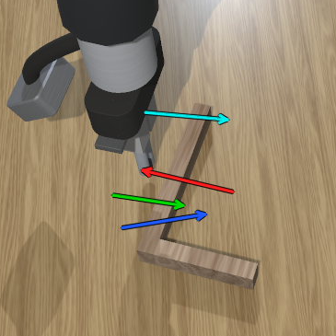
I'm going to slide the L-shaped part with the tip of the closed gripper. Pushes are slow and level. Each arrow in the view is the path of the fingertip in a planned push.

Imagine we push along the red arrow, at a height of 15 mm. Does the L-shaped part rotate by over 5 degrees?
Yes
